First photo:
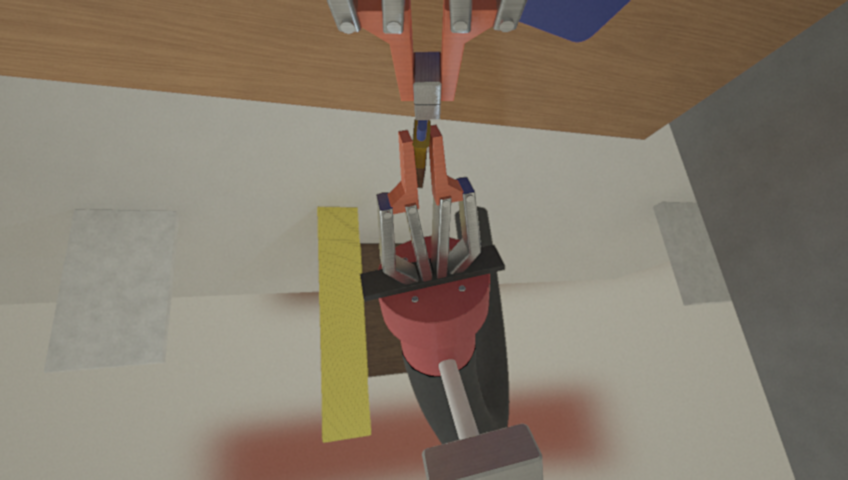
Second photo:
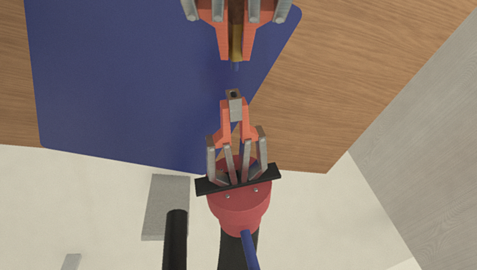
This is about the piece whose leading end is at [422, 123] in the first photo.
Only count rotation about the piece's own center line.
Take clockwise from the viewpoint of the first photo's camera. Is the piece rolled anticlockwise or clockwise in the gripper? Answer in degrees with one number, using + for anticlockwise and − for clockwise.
-17.1

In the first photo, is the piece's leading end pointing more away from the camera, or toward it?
toward
